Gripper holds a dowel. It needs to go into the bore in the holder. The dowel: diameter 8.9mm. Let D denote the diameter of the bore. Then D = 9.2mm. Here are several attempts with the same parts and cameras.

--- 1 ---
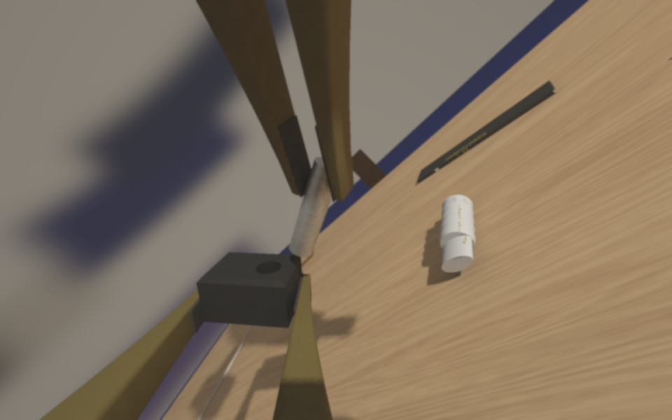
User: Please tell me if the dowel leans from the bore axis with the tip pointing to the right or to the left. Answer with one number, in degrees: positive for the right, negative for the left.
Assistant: -16
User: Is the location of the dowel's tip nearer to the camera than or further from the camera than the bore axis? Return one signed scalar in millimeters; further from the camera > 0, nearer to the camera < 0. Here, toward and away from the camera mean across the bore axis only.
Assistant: 0.8
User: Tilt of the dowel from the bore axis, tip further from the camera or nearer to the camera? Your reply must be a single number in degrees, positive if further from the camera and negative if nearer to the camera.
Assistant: 14
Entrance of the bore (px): [268, 267]

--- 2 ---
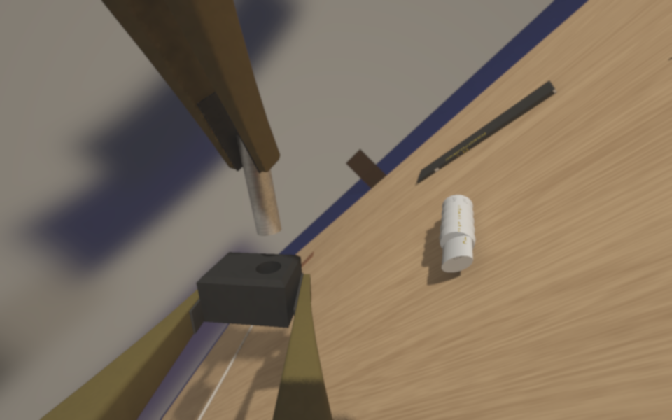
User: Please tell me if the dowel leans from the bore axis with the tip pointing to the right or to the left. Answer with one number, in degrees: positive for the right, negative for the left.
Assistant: 5
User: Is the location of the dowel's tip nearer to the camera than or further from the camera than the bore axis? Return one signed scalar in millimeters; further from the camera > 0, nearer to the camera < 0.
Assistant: 4.9
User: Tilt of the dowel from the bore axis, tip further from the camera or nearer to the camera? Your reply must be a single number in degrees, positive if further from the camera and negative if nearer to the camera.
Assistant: -2
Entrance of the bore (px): [268, 267]

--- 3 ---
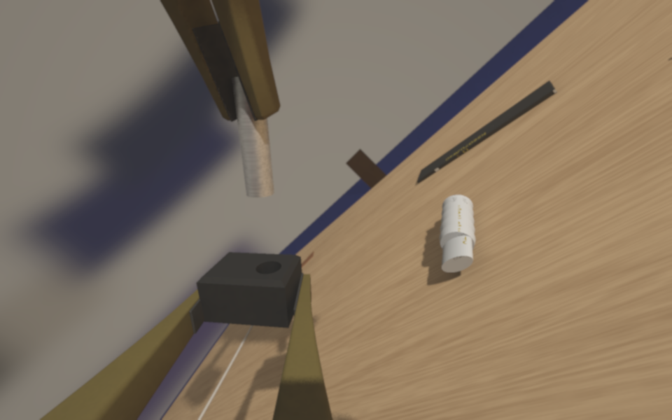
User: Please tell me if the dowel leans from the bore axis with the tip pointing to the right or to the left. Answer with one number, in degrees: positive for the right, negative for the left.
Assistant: 0
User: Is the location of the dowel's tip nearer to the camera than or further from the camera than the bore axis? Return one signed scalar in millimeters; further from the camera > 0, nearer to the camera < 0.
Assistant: 0.0
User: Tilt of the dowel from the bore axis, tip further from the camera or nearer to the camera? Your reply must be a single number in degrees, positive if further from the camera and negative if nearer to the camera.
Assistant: 0
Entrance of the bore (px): [268, 267]

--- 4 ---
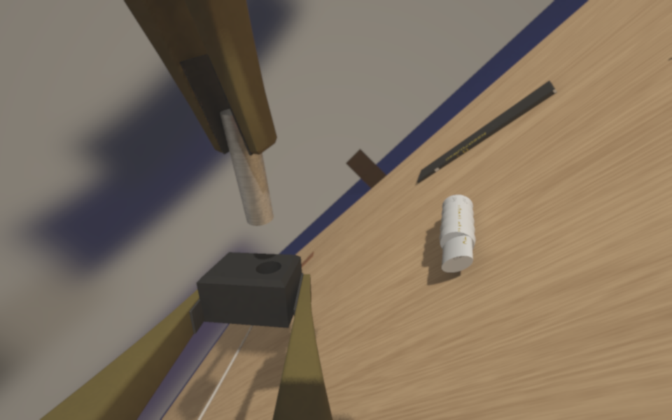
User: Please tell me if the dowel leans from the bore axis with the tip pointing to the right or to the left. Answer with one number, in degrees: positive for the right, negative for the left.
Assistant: 4
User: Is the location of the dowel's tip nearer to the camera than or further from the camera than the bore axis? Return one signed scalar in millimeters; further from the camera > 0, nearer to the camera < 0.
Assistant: -1.0
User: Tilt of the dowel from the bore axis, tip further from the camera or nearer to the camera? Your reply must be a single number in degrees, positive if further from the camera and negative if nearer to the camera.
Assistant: 14
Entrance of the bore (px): [268, 267]

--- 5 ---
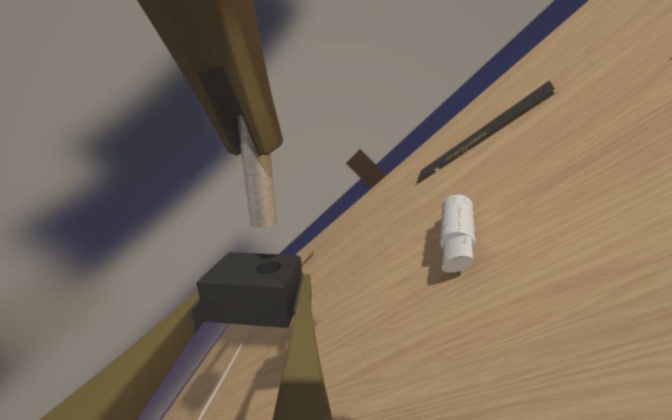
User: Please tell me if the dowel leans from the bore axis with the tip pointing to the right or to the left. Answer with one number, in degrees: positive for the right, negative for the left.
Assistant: 0
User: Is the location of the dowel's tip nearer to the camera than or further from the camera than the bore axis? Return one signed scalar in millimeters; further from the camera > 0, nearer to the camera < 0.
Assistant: -0.1
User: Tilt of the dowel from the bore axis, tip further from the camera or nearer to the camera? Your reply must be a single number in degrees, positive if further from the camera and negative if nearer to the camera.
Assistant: 0
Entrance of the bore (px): [268, 267]

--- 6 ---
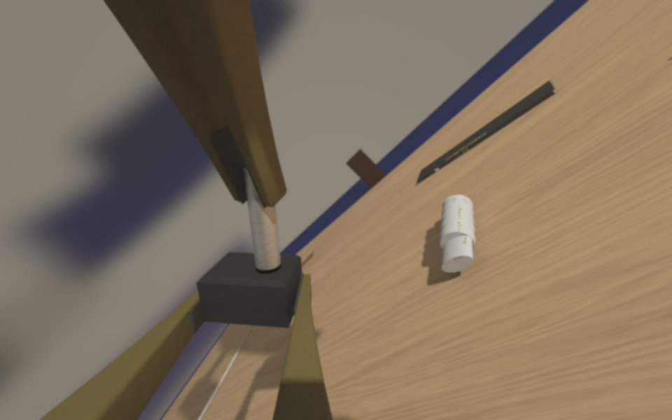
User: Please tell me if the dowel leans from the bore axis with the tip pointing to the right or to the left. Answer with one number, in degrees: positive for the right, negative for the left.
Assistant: 0
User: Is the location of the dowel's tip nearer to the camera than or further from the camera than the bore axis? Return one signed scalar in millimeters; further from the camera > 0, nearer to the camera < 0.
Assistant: 0.0
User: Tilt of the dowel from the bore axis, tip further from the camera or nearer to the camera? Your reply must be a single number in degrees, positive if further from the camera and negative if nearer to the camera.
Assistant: 0
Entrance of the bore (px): [268, 267]

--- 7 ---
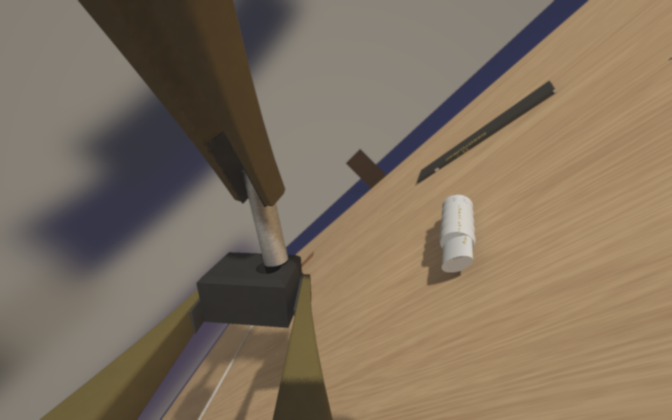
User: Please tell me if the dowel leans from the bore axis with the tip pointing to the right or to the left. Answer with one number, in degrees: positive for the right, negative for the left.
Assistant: 6
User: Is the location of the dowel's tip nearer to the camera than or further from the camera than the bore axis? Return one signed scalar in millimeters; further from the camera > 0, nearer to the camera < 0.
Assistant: 2.7
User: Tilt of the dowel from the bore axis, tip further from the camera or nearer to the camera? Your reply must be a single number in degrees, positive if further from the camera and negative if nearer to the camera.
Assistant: -5
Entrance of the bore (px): [268, 267]

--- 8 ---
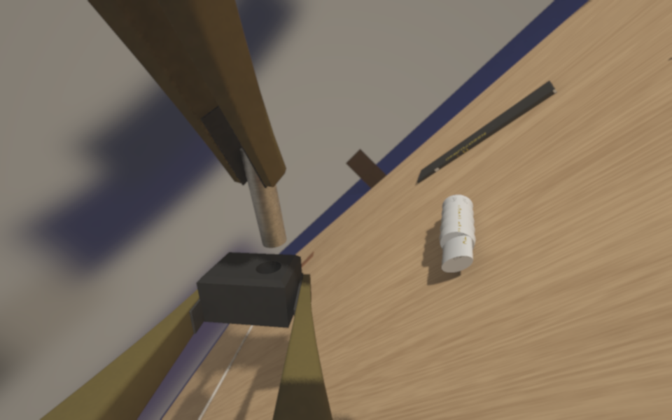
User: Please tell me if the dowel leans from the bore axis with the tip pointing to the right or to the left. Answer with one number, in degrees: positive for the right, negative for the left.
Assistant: 6
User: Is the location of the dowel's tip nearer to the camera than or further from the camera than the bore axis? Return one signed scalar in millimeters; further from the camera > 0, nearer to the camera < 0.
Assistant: 3.5
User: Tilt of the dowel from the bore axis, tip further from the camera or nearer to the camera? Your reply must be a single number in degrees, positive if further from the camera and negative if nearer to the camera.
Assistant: 6
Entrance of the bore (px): [268, 267]
